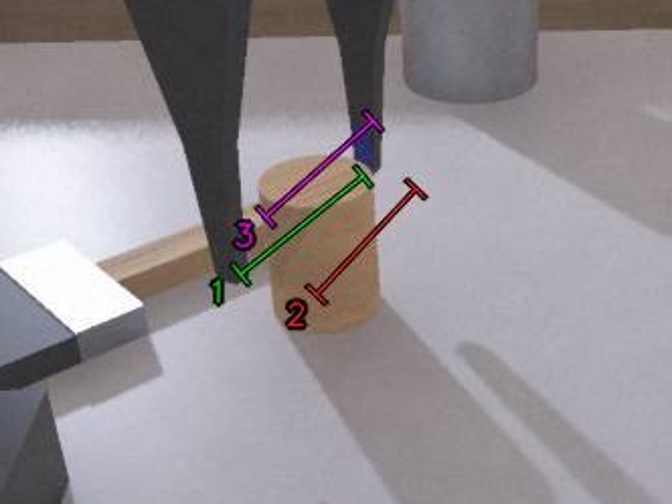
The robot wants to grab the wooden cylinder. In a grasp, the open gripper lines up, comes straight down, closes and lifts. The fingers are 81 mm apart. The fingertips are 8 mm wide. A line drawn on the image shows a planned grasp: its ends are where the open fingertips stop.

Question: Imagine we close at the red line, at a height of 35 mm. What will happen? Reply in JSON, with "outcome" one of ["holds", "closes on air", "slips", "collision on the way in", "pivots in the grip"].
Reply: {"outcome": "slips"}
